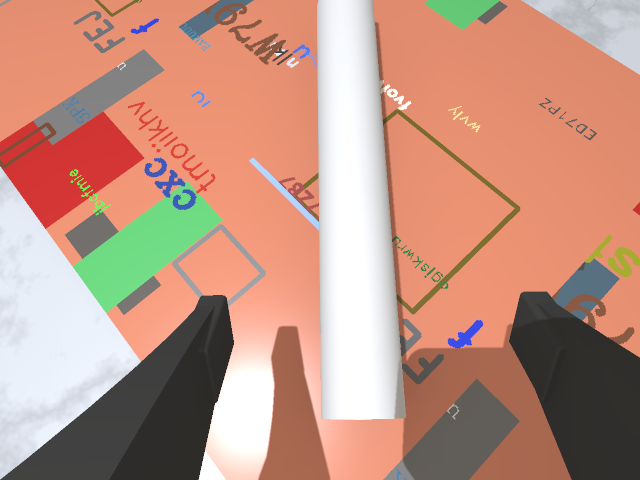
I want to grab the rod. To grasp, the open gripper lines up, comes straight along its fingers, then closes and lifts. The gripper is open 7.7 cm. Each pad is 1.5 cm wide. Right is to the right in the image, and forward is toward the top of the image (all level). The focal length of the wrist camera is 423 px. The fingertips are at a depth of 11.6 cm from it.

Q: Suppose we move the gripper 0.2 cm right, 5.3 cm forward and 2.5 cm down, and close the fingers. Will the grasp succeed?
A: No

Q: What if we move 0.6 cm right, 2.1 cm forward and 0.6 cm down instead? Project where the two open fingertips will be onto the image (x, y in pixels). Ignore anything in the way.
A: (261, 255) and (515, 251)
